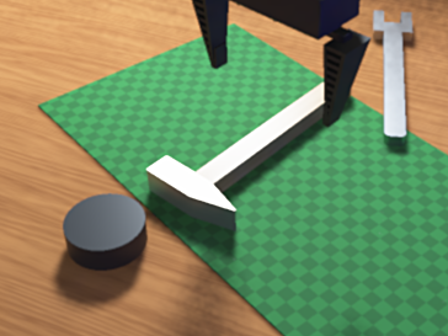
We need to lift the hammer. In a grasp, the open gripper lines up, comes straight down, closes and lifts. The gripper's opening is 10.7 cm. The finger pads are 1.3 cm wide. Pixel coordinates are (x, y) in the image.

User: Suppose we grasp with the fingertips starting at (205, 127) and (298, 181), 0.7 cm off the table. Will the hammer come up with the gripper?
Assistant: Yes
